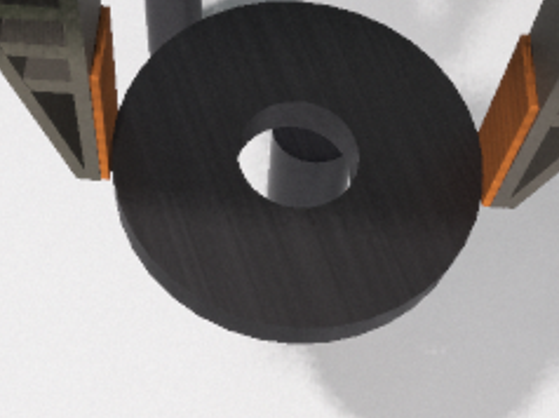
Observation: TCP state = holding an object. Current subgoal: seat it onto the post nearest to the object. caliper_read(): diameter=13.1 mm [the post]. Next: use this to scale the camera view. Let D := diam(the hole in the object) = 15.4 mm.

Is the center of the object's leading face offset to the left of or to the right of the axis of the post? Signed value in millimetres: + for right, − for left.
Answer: -2.2

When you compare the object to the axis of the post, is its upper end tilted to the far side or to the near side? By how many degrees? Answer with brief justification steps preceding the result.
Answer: If it were straight, the object would be seen about 37° from end-on
It's seen about 31° from end-on
Its upper end leans 37 - 31 = 6° to the near side, so its lower end points to the far side
=> Near side, 6 degrees

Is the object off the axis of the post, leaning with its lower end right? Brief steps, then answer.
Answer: Lower end at (292, 176)
10 mm back along its center line: (303, 135)
If it were straight, that would be at (298, 127)
The difference has a component of 5.8 px right
At about 8.17 px/mm, that's 5.8 / 8.17 = 0.7 mm
Its upper end leans asin(0.7 / 10) = 4° that way, so its lower end points left
=> No

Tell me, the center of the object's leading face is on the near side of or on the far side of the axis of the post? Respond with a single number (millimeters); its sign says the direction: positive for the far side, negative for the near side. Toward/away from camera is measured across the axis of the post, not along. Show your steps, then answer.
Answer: Lower end at (292, 176), post at (315, 127)
Gap along the axis ≈ 11.5 mm
Pushed straight on, it lands at (286, 225)
Its miss has a component of 100.4 px to the near side
Scale that way ≈ 5.5 px/mm
Offset = 100.4 / 5.5 = 18.3 mm
=> -18.3
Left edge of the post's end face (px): (272, 122)
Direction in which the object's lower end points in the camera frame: [-0.04, 0.34, 0.94]
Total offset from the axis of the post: 18.4 mm
